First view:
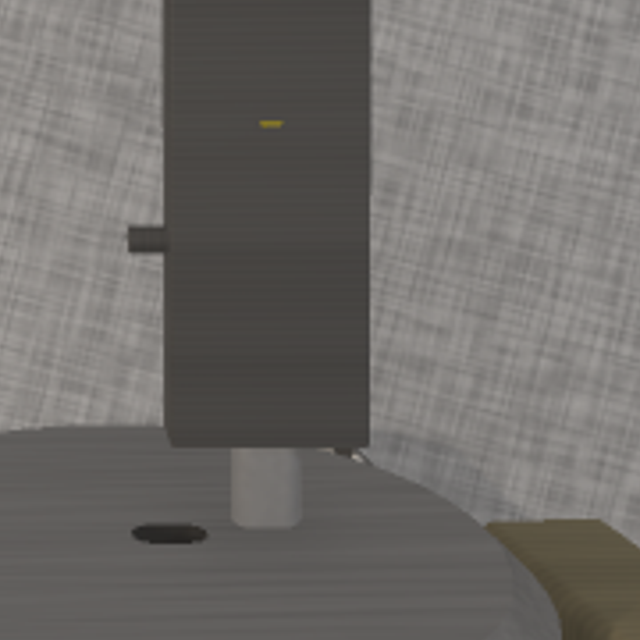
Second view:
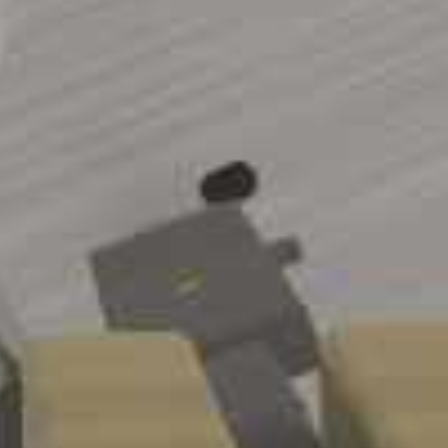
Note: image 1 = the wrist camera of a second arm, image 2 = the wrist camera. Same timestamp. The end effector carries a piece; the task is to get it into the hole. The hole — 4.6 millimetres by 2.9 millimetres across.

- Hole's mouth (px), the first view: (169, 533)
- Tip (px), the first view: (265, 520)
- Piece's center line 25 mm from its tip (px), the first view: (264, 117)
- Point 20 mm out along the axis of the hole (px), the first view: (165, 206)
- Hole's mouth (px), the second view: (229, 185)
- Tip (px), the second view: (162, 234)
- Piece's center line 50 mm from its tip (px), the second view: (251, 432)
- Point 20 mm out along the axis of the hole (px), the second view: (270, 252)
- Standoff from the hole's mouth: 0 mm
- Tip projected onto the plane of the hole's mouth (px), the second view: (162, 233)
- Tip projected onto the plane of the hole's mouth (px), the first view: (265, 523)
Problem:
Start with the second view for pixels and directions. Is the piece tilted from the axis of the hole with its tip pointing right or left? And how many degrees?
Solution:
Right, 1°
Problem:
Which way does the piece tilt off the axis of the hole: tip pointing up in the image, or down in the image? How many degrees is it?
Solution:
Down, 2°
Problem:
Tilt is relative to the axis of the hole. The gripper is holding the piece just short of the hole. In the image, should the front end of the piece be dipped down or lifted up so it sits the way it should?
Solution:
up
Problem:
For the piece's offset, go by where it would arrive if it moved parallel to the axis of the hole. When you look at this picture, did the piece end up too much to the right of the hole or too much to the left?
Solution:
left
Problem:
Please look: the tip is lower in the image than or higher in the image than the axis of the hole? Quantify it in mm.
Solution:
Lower, 4 mm
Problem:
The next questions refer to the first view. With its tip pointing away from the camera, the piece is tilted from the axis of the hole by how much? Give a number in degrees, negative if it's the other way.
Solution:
2
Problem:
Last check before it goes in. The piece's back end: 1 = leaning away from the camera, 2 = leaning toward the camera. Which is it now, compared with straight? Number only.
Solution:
2
